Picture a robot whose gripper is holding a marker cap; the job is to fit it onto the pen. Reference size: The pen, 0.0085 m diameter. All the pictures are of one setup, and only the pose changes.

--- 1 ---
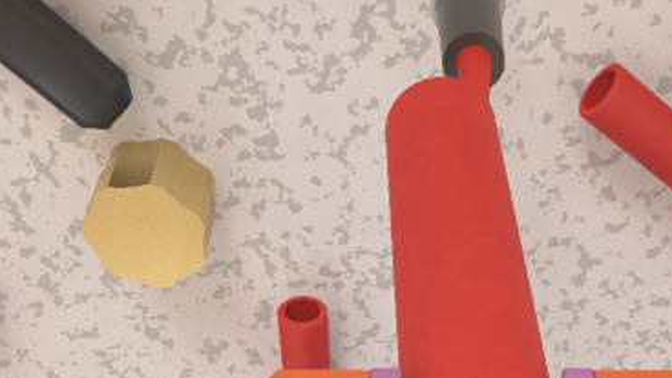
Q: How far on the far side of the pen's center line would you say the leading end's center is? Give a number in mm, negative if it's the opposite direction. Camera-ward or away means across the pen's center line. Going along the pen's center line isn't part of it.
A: +1.1
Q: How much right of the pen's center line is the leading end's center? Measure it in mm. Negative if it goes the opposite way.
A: -4.4
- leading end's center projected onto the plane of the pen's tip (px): [440, 120]
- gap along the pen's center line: 2.1 mm

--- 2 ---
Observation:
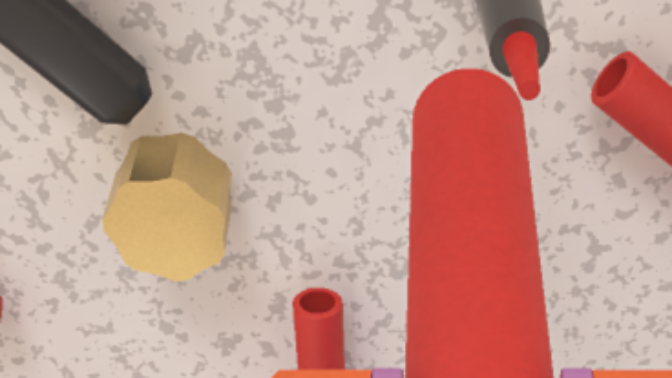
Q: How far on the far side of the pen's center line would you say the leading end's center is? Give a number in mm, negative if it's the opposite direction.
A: -1.8
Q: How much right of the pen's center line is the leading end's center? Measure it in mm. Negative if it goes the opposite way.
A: -7.5
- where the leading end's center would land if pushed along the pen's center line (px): [463, 91]
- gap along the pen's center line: 6.8 mm

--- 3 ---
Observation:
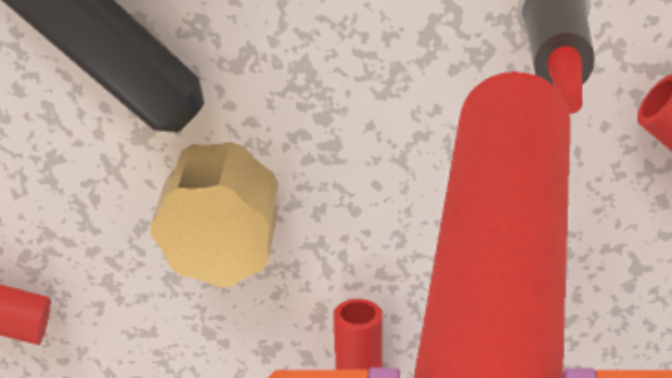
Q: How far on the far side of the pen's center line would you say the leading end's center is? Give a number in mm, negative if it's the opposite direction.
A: -2.7
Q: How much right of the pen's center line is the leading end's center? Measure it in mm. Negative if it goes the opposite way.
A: -6.8
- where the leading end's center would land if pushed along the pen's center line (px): [511, 94]
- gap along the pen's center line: 7.3 mm

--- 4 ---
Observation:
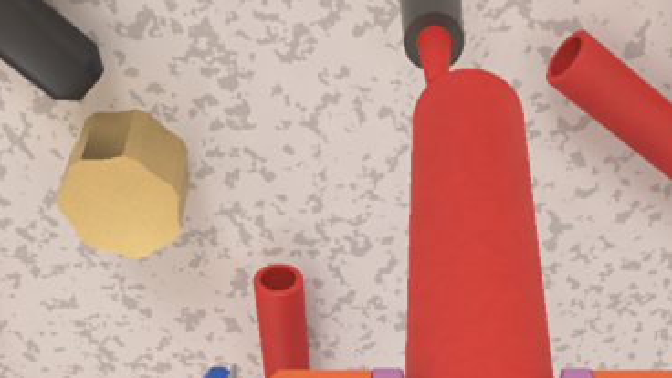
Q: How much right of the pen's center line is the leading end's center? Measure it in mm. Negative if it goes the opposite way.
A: +3.0
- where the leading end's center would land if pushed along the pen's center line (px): [463, 85]
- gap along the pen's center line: 7.7 mm

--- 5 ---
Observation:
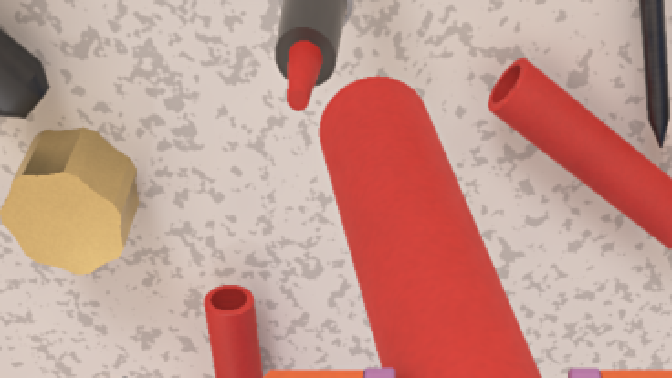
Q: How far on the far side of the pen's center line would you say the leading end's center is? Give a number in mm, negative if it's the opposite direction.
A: -2.0
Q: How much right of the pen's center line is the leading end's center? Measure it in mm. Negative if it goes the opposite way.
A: +9.0
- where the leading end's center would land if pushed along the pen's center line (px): [376, 99]
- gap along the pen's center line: 6.8 mm

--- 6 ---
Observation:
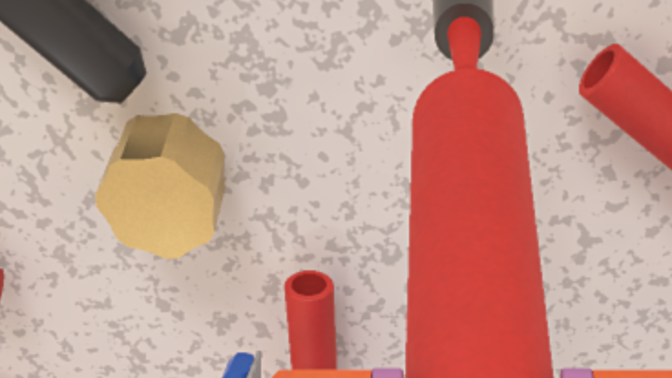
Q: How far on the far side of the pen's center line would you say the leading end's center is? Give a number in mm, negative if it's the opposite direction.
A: 0.0
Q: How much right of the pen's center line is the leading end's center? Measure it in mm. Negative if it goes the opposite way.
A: 0.0
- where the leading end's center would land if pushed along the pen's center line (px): [466, 74]
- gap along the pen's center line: 10.9 mm

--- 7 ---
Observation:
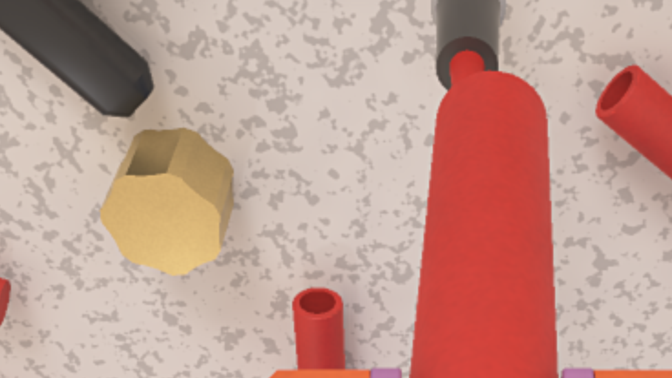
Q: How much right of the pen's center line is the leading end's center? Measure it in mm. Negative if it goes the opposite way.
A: +2.9
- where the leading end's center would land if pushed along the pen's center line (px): [491, 112]
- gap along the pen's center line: 2.5 mm
